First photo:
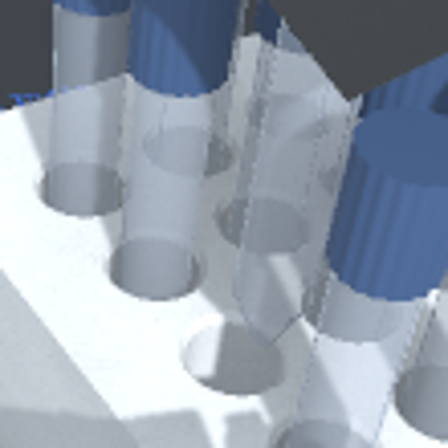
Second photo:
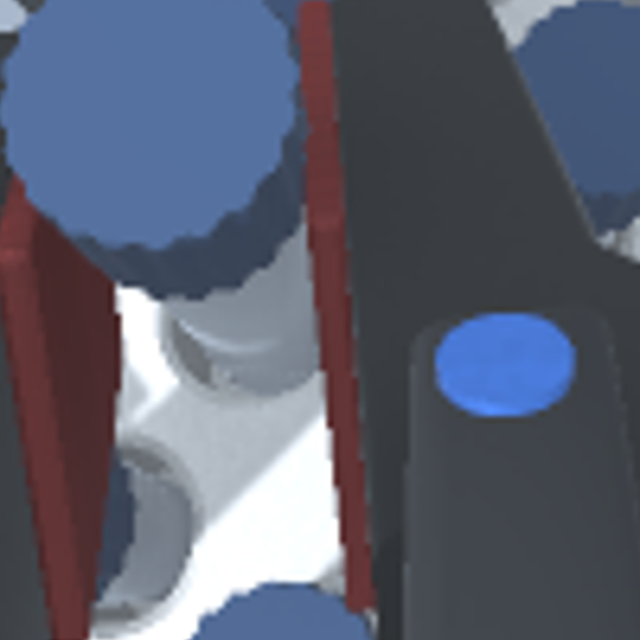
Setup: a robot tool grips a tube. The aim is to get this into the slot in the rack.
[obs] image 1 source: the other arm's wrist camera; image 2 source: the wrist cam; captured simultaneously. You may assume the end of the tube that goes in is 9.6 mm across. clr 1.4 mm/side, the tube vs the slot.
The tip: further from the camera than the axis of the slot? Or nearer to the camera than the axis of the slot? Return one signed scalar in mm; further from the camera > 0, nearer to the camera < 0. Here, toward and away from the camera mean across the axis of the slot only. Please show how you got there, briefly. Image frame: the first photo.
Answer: Tip at [262, 341], slot at [235, 353]
Gap along the axis ≈ 0.7 mm
Pushed straight in, it lands at [261, 345]
Its miss has a component of 13.1 px further from the camera
Scale that way ≈ 5.77 px/mm
Offset = 13.1 / 5.77 = 2.3 mm
Answer: 2.3
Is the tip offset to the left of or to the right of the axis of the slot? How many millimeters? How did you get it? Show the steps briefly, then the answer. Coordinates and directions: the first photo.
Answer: Tip at [262, 341], slot at [235, 353]
Gap along the axis ≈ 0.7 mm
Pushed straight in, it lands at [261, 345]
Its miss has a component of 24.1 px to the right
Scale that way ≈ 8.07 px/mm
Offset = 24.1 / 8.07 = 3.0 mm
Answer: Right, 3.0 mm
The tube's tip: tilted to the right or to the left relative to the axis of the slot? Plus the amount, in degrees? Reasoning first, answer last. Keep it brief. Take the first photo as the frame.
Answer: Tip at [262, 341]
30 mm back along its center line: [302, 151]
If it were straight, that would be at [302, 151]
The difference has a component of 0.0 px to the right
At about 9.29 px/mm, that's 0.0 / 9.29 = 0.0 mm
Its upper end leans asin(0.0 / 30) = 0° that way
Answer: 0 deg
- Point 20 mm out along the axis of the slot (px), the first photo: [258, 233]
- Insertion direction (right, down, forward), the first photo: [-0.07, 0.71, 0.70]
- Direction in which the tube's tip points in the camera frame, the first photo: [-0.07, 0.71, 0.70]
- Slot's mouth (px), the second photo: [243, 312]
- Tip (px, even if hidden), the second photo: [278, 341]
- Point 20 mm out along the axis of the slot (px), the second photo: [220, 274]
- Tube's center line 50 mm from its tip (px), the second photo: [220, 231]
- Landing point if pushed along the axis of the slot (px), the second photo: [278, 342]
